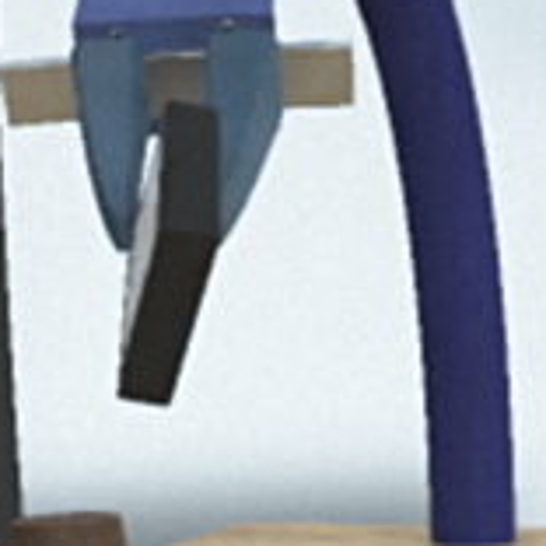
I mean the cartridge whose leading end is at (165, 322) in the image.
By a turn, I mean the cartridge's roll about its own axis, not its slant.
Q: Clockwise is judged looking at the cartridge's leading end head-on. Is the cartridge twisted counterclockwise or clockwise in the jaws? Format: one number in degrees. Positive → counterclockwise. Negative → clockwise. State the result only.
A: -17

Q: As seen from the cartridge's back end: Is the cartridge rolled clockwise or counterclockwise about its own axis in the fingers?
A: Counterclockwise
